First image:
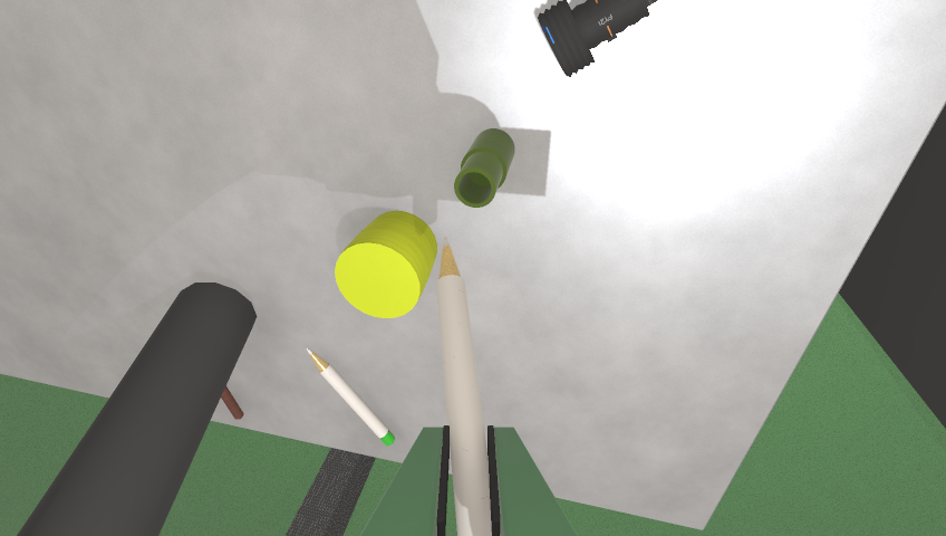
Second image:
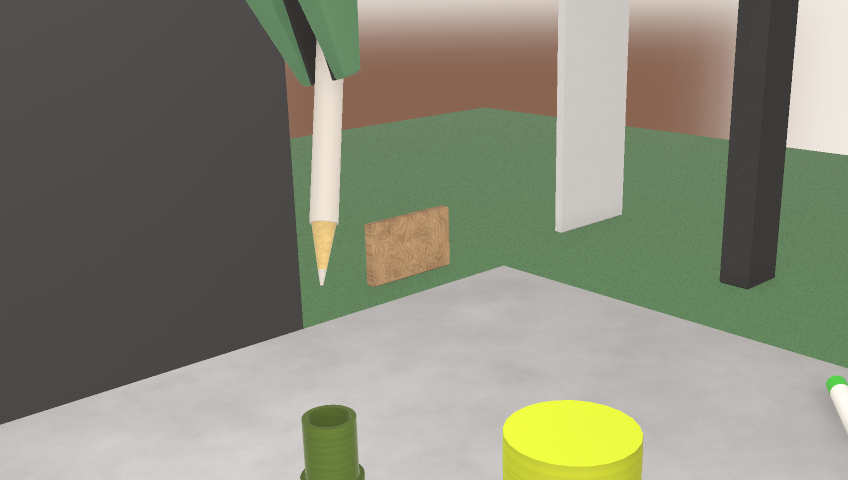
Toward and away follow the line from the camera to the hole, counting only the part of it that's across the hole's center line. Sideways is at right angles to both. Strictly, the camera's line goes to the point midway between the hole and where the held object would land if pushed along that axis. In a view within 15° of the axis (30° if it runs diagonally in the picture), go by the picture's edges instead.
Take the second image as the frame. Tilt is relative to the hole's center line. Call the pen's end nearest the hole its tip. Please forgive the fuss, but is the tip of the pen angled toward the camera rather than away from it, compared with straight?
Yes
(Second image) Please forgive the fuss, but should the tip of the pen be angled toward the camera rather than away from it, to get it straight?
No
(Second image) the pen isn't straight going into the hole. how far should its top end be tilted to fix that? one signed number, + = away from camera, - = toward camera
-27°
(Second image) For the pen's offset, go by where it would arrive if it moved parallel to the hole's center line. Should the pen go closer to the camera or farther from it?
Farther
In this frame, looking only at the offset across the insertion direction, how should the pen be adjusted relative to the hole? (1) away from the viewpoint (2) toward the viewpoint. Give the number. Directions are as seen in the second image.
1
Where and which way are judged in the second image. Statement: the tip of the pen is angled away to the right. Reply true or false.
false
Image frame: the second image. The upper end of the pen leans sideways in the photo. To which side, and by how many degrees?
Right, 6°
